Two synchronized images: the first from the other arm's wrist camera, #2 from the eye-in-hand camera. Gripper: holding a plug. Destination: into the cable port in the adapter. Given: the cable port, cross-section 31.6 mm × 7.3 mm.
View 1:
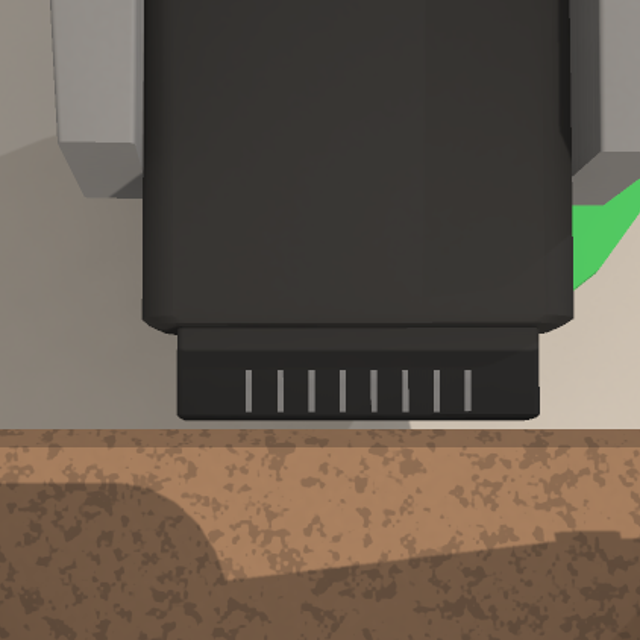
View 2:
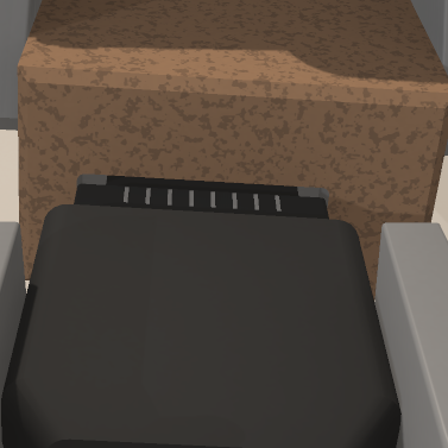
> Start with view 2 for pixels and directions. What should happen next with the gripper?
It's lined up and straight, so guide it straight in.
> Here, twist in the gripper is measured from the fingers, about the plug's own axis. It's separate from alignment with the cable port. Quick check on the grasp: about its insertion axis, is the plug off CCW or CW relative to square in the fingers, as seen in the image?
CW
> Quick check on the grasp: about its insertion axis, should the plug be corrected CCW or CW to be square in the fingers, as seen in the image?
CCW
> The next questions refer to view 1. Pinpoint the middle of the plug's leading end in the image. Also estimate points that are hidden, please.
(357, 419)
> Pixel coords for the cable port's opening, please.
(355, 436)
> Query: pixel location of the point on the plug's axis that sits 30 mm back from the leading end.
(356, 79)
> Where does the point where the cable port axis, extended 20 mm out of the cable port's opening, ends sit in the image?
(354, 207)
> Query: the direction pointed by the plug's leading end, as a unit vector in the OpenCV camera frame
[0.00, 1.00, -0.06]
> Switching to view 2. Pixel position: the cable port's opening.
(202, 205)
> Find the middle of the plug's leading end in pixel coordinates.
(200, 212)
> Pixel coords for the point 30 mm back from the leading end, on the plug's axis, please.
(200, 372)
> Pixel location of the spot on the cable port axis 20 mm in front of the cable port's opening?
(202, 302)
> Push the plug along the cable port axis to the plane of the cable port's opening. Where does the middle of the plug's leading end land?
(200, 205)
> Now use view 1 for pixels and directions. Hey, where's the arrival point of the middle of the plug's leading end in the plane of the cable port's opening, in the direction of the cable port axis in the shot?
(357, 436)
